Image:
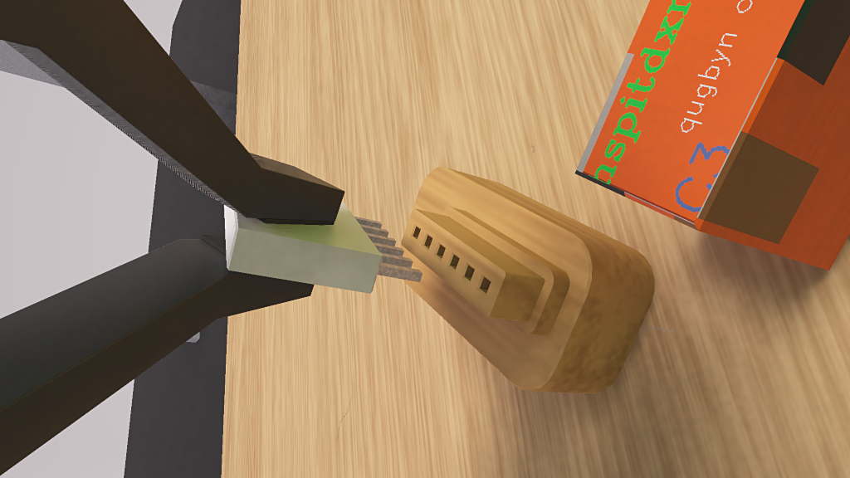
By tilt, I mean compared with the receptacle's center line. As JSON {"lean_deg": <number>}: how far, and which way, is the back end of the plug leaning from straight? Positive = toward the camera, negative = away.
{"lean_deg": -10}
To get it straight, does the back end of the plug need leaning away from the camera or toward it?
Toward the camera
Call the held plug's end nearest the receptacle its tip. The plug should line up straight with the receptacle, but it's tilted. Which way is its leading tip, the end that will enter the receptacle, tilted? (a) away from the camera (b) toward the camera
b
